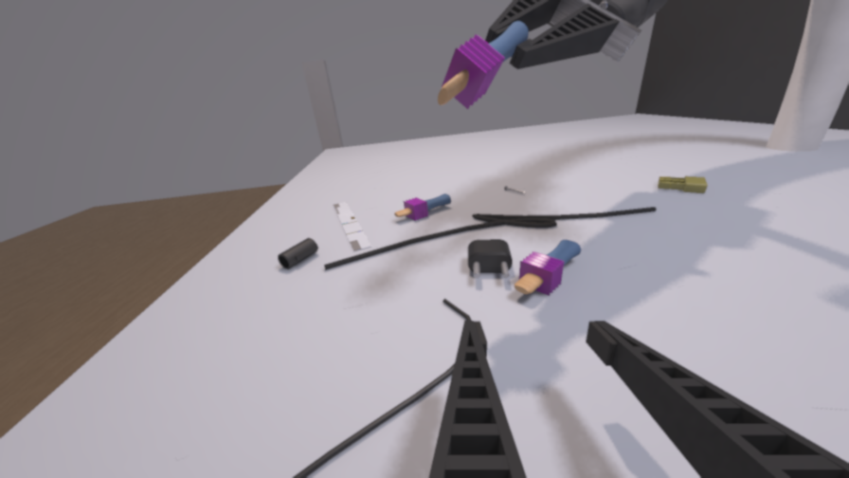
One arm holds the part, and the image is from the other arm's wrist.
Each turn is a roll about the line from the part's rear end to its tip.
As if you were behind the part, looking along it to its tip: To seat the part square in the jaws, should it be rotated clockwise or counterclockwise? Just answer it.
clockwise
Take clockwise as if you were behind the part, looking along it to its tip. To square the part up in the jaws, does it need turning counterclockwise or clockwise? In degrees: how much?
clockwise, 9 deg
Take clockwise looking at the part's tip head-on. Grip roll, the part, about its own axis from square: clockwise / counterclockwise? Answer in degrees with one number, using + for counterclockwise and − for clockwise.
-9
